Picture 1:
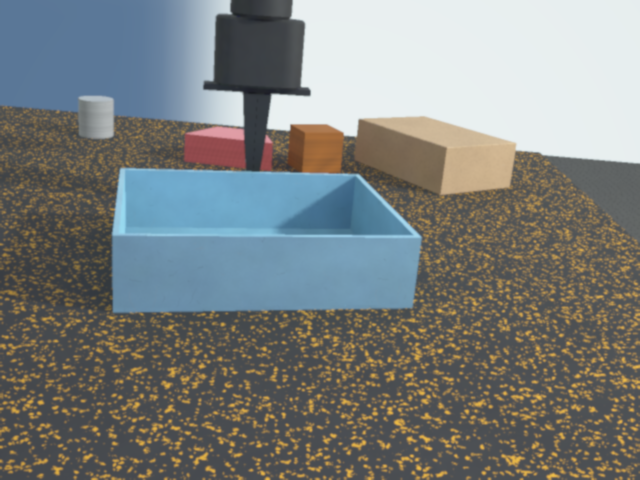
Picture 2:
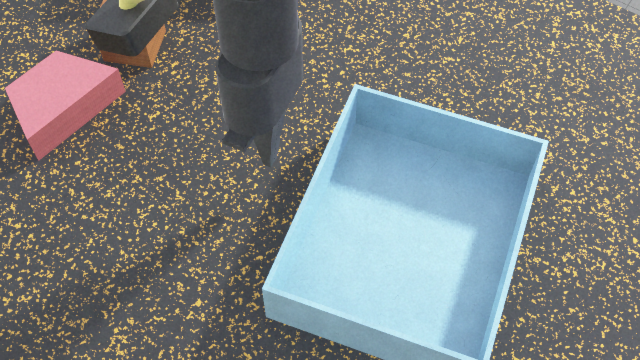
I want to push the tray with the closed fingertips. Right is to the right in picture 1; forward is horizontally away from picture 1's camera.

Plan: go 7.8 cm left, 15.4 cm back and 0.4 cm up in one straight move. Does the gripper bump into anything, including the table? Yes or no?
Yes
